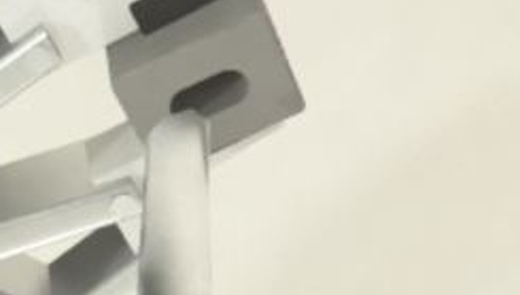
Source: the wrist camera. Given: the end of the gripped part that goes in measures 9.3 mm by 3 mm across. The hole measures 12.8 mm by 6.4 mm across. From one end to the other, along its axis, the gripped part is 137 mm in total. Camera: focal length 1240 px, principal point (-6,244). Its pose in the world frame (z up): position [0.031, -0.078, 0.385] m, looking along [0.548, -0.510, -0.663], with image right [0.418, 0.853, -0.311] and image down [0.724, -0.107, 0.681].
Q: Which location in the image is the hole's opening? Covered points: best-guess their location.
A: (208,97)
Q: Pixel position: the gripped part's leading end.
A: (177,119)
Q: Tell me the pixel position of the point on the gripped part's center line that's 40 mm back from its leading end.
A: (174,285)
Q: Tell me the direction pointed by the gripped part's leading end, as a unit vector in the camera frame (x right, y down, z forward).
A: [0.13, -0.58, 0.80]
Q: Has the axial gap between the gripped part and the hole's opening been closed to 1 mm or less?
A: no
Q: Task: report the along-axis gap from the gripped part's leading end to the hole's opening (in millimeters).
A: 11.7 mm
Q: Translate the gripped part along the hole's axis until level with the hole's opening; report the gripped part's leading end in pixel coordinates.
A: (169,81)
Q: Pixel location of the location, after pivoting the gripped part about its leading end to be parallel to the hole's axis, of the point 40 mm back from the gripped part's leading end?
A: (213,283)
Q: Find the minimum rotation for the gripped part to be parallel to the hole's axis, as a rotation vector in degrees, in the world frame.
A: [-6, 2, -1]
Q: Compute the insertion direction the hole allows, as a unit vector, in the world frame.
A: [0.04, -0.35, -0.94]
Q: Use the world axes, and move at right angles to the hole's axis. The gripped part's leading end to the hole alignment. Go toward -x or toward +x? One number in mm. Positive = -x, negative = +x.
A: -5.0
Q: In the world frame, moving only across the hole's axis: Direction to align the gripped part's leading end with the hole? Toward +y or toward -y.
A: +y
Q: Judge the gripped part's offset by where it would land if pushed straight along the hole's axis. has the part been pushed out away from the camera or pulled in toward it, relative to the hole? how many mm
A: pulled in toward the camera, 4.4 mm
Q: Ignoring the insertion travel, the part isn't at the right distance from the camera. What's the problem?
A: It's too close to the camera.
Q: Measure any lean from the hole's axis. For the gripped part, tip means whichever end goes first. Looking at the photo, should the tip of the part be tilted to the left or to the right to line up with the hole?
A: To the left.
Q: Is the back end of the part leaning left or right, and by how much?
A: Left, 7°
